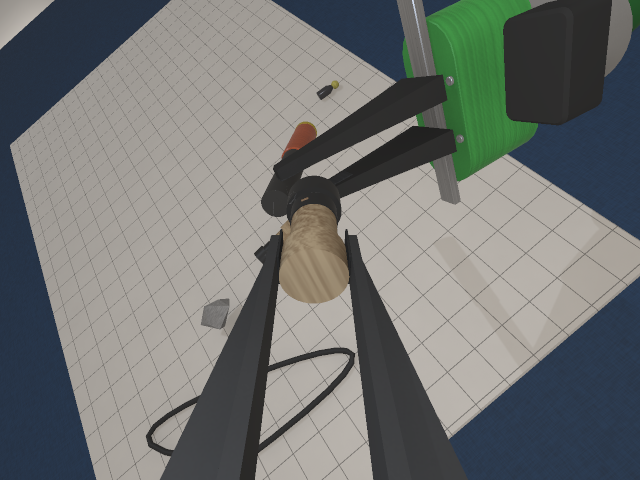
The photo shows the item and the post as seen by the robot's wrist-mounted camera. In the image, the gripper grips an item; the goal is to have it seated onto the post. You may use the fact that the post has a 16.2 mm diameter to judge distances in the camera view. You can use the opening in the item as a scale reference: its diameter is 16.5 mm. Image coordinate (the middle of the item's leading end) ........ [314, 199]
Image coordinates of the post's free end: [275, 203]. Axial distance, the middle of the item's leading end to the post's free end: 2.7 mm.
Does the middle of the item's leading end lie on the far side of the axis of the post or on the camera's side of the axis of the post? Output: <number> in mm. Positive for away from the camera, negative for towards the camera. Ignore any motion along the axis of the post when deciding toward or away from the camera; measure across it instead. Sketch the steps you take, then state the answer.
Leading end at [314, 199], post at [275, 203]
Gap along the axis ≈ 2.7 mm
Pushed straight on, it lands at [314, 197]
Its miss has a component of 18.8 px towards the camera
Scale that way ≈ 1.67 px/mm
Offset = 18.8 / 1.67 = 11.3 mm
Final answer: -11.3
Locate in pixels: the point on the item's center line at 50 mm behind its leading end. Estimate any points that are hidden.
[314, 258]
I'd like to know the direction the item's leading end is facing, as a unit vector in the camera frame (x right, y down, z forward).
[-0.01, -0.56, 0.83]
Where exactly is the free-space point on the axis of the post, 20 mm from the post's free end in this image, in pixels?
[267, 223]
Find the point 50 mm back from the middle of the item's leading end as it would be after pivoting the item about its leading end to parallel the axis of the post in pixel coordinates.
[300, 257]
